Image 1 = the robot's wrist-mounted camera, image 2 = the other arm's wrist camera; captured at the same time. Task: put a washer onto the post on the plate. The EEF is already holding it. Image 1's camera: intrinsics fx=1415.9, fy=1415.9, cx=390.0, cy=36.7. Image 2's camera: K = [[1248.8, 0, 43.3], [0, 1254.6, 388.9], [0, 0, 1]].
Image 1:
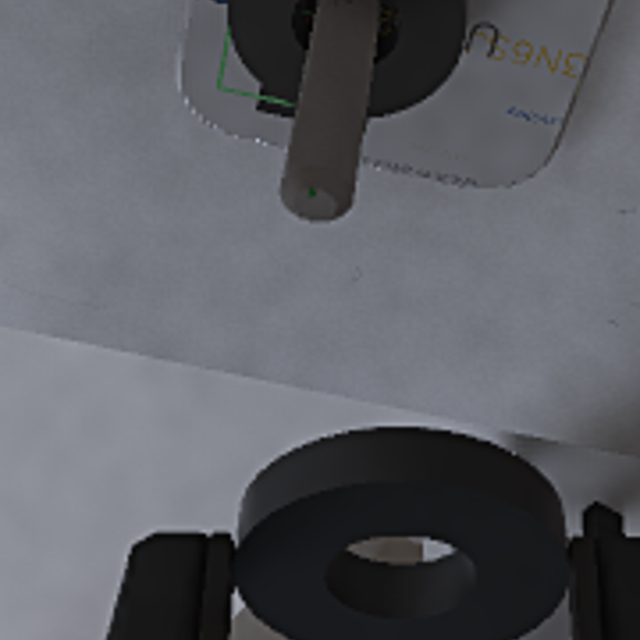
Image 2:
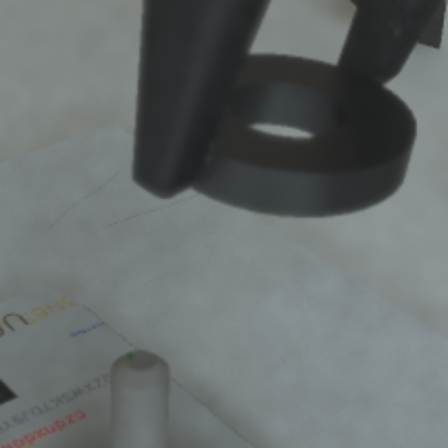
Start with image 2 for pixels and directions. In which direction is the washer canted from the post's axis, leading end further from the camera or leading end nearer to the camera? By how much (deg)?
0.8 deg nearer
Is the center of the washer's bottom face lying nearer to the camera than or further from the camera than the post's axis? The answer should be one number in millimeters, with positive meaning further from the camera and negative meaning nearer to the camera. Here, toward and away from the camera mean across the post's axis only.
2.5
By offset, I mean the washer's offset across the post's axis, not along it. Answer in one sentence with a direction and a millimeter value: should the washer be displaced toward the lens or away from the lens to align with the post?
It should be displaced 2.5 mm toward the lens.
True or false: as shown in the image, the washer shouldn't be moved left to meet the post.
False
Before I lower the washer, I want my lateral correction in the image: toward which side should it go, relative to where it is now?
The left.
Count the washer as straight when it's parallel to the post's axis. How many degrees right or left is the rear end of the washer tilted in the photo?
4.9° right.
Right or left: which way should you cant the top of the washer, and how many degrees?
Left, 4.9 degrees
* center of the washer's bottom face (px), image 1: (401, 522)
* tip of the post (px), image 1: (314, 205)
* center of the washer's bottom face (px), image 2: (277, 152)
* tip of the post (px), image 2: (140, 360)
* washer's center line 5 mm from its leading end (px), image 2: (284, 113)
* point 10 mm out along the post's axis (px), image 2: (141, 298)
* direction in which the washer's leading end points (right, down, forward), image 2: [-0.05, 0.77, 0.63]
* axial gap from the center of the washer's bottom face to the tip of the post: 30.2 mm
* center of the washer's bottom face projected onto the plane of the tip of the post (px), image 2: (258, 355)
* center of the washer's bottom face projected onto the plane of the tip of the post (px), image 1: (420, 285)
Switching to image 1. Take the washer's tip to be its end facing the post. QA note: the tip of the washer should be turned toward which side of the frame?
Right
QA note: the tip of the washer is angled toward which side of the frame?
Left
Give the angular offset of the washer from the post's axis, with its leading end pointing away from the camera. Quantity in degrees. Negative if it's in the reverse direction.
-3.1
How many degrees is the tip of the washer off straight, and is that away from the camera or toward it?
3.1°, toward the camera
